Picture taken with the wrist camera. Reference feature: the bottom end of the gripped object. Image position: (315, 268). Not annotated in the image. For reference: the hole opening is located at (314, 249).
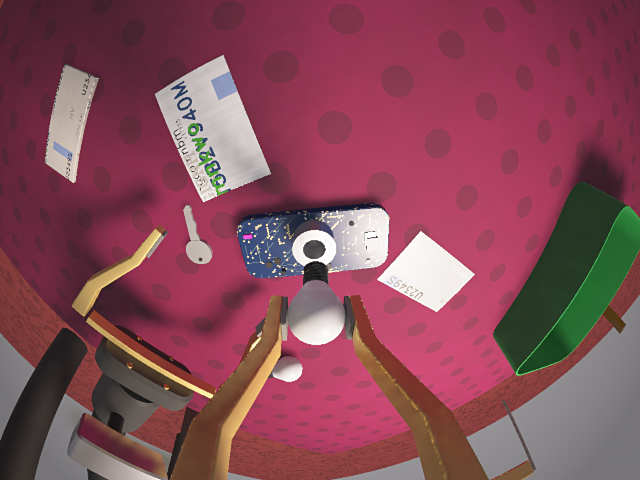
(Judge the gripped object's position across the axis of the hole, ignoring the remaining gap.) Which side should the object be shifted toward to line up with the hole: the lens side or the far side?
the far side
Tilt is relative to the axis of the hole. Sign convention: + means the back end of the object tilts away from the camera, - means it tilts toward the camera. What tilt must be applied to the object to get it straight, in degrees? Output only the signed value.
-12.7
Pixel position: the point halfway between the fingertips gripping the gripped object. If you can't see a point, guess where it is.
(315, 304)
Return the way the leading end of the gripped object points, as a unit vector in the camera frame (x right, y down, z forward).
[-0.02, -0.65, 0.76]
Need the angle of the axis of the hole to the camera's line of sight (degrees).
31.4
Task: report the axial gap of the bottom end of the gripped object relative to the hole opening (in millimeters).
24.0
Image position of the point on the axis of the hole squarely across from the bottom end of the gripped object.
(315, 271)
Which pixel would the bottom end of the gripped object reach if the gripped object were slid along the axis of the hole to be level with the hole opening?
(314, 246)
